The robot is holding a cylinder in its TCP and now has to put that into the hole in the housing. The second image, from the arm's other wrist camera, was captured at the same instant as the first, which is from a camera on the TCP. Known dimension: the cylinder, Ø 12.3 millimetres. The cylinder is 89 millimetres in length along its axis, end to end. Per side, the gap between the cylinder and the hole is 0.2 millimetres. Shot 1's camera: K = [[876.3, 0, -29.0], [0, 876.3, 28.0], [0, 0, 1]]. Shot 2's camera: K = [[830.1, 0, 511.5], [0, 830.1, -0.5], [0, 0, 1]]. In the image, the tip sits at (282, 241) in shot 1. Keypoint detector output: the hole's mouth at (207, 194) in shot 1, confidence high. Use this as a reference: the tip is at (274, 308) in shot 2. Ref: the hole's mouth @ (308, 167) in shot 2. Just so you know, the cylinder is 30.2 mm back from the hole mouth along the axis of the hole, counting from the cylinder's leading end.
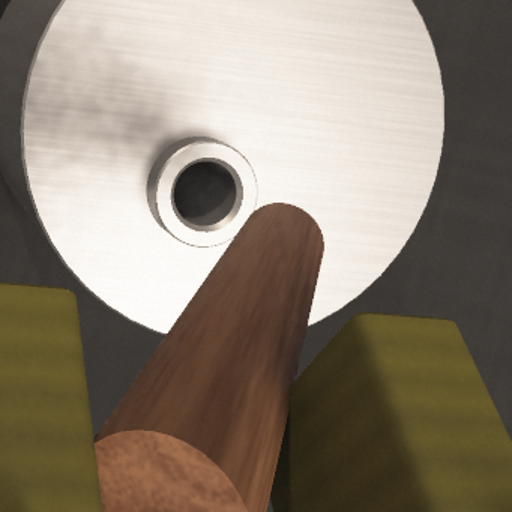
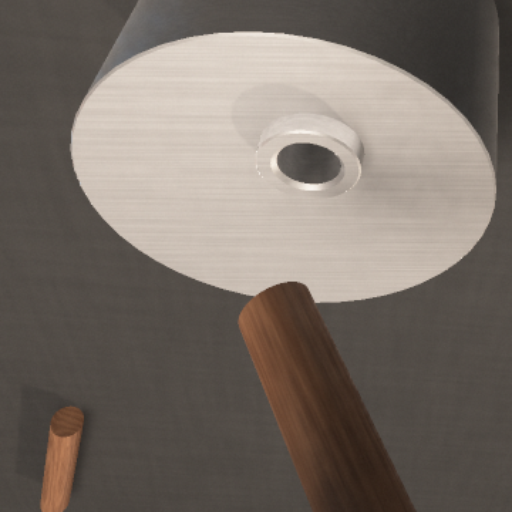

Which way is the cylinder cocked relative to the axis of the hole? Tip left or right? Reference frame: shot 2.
left

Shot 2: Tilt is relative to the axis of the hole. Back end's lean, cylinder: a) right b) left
a
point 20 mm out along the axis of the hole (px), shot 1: (254, 224)
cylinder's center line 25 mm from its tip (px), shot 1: (264, 281)
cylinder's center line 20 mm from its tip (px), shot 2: (319, 410)
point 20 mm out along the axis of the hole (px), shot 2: (286, 255)
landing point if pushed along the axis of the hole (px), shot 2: (308, 167)
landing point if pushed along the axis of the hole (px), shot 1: (206, 194)
